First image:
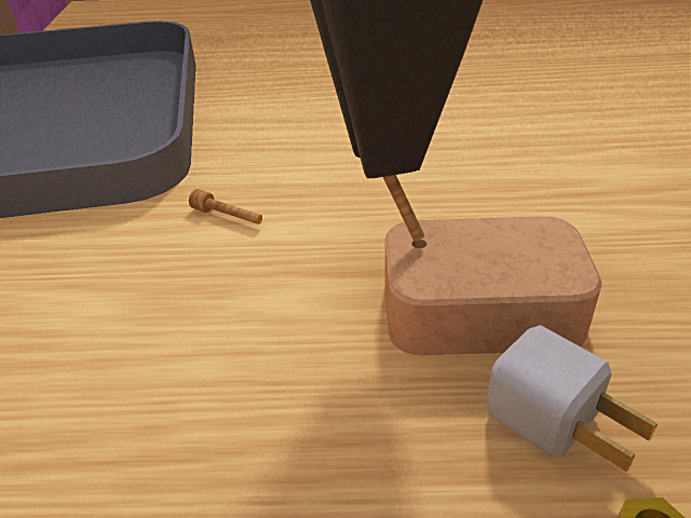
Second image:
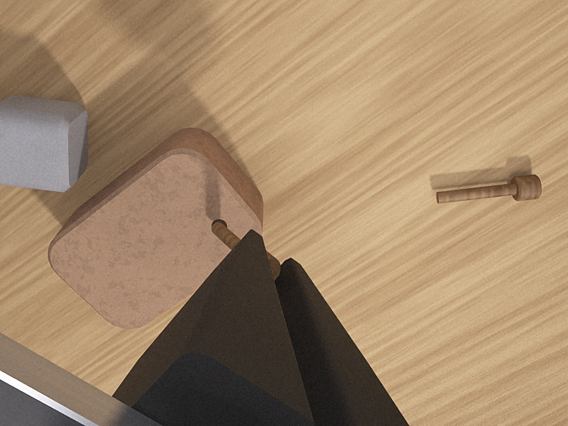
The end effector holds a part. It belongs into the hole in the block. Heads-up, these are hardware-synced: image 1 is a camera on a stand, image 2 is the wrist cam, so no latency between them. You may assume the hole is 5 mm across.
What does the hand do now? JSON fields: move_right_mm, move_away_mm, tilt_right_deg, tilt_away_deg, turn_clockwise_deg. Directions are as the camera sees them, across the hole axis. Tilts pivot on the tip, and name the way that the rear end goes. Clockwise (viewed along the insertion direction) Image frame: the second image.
{"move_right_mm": 0.4, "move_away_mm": 0.7, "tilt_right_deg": -26, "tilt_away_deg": 10, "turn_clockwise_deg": 0}

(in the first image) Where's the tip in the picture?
(418, 237)

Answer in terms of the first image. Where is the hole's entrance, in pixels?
(419, 243)

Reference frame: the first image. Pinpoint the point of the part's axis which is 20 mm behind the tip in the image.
(394, 185)

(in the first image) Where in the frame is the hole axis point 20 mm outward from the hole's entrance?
(421, 194)

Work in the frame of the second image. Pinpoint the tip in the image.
(217, 228)

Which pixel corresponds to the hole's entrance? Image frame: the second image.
(219, 226)

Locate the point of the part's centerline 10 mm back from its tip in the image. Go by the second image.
(230, 239)

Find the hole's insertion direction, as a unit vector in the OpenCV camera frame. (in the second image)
[-0.01, -0.43, 0.90]

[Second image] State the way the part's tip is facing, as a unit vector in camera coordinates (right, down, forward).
[-0.47, -0.32, 0.82]

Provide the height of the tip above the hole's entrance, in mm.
3.2 mm

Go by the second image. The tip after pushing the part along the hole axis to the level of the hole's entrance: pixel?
(218, 223)

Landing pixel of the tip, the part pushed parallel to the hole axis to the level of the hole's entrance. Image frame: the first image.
(418, 245)
